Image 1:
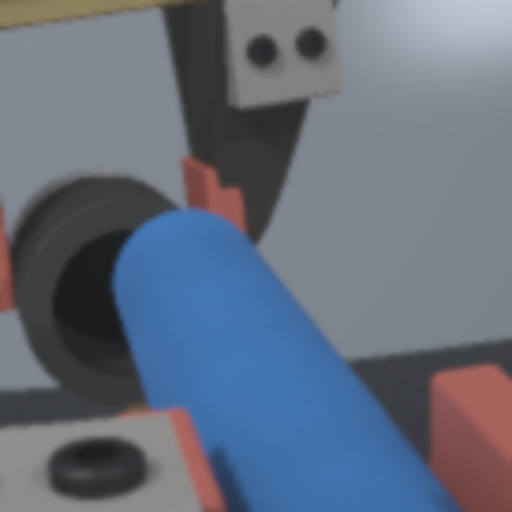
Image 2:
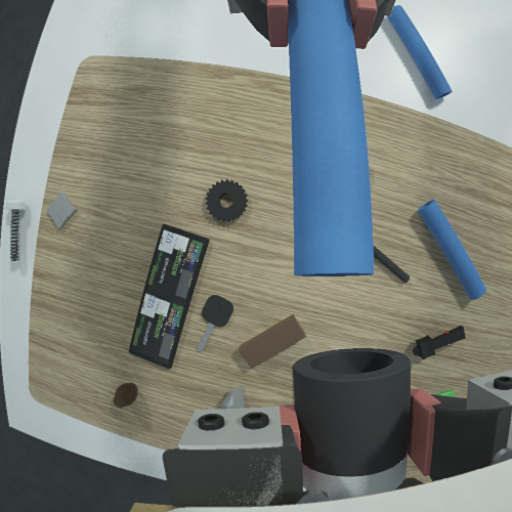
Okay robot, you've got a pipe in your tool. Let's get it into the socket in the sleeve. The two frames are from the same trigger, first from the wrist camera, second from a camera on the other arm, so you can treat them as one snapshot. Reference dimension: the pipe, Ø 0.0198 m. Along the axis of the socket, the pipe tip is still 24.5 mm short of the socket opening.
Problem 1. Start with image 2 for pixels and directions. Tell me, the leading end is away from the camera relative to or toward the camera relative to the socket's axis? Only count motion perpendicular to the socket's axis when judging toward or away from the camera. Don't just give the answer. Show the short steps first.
Image 2: leading end at [334, 274], socket at [351, 361]
Image 1: leading end at [187, 281], socket at [128, 303]
Let g be the gap along the axis, d the offset away from image 2's camera, and s the offset to the right in image 2
s ≈ -3.5 mm
In image 2 it looks 21.3 mm out along the axis: 0.96 g + 0.26 d = 21.3
In image 1 it looks 2.1 mm out along the axis: 0.27 g + 0.75 d - 0.6 s = 2.1
Solving: g = 24.6 mm, d = -8.9 mm
Answer: Toward
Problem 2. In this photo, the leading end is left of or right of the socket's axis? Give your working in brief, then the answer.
Leading end at [334, 274], socket at [351, 361]
Gap along the axis ≈ 24.5 mm
Pushed straight in, it lands at [338, 371]
Its miss has a component of 13.1 px left
Scale that way ≈ 3.75 px/mm
Offset = 13.1 / 3.75 = 3.5 mm
Answer: Left
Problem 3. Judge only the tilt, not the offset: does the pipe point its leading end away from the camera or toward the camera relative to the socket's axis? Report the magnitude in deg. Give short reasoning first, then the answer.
If it were straight, the pipe would be seen about 88° from end-on
It's seen about 92° from end-on
Its back end leans 92 - 88 = 4° away from the camera, so its leading end points toward the camera
Answer: 4° toward
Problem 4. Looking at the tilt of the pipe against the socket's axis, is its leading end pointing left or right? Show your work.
Leading end at [334, 274]
50 mm back along its center line: [326, 93]
If it were straight, that would be at [315, 88]
The difference has a component of 9.4 px right
At about 3.64 px/mm, that's 9.4 / 3.64 = 2.6 mm
Its back end leans asin(2.6 / 50) = 3° that way, so its leading end points left
Answer: Left
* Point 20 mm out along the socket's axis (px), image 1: [150, 335]
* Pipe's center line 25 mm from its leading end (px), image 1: [217, 338]
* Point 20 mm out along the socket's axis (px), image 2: [348, 289]
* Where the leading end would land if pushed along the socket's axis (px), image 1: [155, 248]
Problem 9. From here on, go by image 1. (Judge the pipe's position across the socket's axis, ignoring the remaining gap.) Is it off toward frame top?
Yes
